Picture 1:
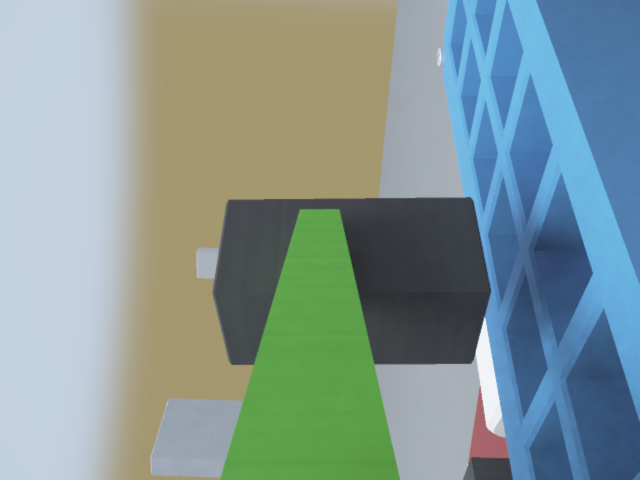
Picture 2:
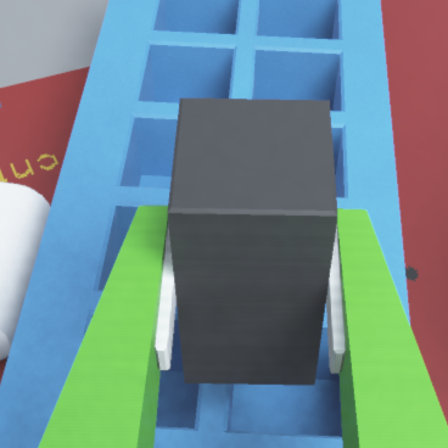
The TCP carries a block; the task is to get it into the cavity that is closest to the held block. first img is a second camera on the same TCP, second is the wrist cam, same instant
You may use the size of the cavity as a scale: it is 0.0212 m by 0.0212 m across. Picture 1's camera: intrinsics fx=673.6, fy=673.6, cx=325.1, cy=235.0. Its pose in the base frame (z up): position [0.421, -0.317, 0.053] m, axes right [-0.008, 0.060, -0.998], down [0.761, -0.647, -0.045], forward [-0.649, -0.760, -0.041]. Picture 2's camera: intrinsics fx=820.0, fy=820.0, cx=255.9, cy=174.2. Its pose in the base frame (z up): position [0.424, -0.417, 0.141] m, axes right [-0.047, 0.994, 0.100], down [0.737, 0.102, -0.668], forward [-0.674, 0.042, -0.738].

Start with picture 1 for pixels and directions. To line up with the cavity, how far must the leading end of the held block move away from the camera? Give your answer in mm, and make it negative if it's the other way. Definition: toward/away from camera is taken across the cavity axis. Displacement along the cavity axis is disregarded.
-6.8

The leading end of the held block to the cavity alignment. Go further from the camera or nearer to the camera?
nearer

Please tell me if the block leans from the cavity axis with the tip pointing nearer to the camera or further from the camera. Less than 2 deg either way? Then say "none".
none

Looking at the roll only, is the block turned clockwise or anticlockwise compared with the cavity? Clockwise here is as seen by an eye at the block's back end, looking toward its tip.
anticlockwise

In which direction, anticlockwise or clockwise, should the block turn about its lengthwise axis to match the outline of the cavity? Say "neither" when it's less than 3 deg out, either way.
neither
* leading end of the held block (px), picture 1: [473, 281]
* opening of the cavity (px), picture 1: [555, 260]
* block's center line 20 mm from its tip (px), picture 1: [358, 281]
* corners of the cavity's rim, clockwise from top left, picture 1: [558, 168], [590, 272], [553, 350], [529, 250]
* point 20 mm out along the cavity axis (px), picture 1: [433, 260]
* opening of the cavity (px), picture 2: [291, 375]
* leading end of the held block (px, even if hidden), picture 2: [250, 329]
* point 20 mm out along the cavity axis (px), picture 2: [298, 312]
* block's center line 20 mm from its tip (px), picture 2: [251, 257]
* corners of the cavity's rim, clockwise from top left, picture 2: [235, 320], [349, 326], [353, 435], [227, 428]
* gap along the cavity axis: 12.1 mm
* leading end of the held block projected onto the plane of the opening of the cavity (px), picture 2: [249, 365]
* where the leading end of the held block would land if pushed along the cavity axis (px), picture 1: [543, 280]
